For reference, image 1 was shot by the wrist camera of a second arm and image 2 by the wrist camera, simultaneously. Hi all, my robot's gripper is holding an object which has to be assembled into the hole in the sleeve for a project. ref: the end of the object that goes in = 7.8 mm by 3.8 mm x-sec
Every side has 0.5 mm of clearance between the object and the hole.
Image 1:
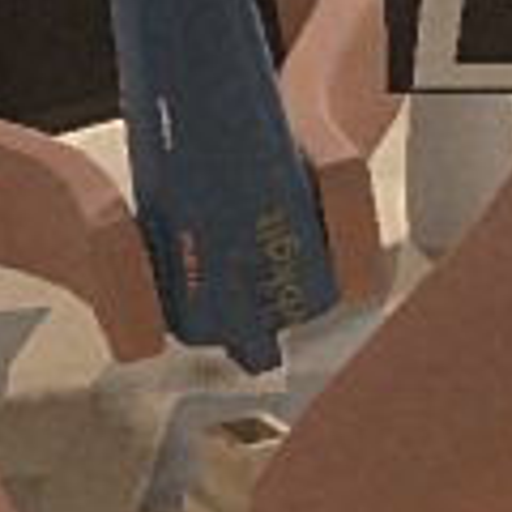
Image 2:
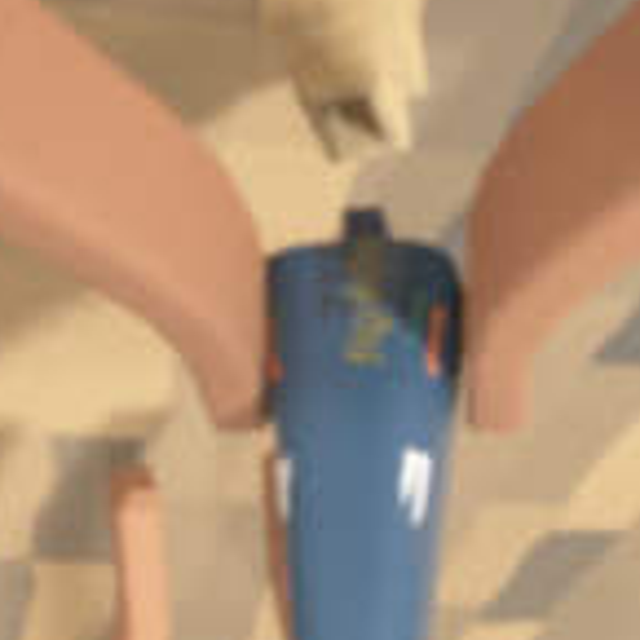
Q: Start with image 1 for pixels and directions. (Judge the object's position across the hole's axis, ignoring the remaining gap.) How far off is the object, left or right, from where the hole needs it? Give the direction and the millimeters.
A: 1.1 mm right
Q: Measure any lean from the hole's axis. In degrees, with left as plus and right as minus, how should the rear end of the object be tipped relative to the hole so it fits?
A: -5°
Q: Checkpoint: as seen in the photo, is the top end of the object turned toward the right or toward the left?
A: left
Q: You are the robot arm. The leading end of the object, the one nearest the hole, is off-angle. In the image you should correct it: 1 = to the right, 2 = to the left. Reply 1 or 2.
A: 2
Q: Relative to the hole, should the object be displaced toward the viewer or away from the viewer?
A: Away from the viewer
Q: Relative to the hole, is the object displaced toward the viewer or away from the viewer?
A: Toward the viewer
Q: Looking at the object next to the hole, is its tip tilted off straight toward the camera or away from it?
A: Its tip is tilted off away from the camera.
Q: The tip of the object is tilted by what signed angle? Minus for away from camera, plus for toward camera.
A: -6°
